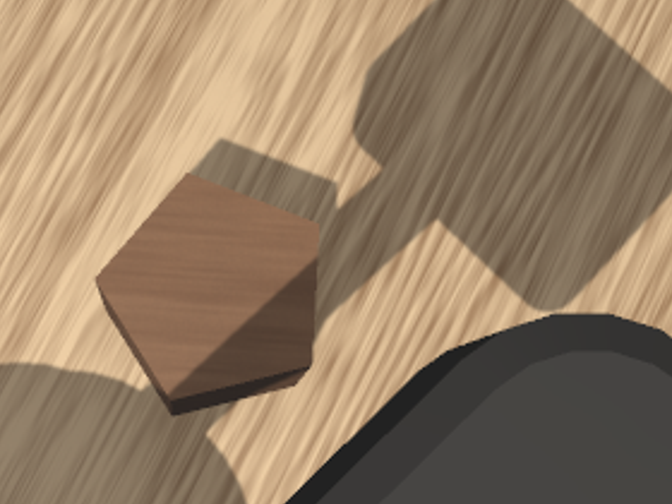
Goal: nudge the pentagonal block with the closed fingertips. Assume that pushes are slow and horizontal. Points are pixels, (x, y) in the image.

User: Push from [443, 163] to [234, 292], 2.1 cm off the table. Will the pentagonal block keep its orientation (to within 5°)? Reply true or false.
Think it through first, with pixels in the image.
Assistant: In the image, it goes mostly left.
The center of mass is at [214, 303].
The push's line passes through the center of mass.
Pushing left, through the center of mass, slides it with almost no turn.
Answer: true
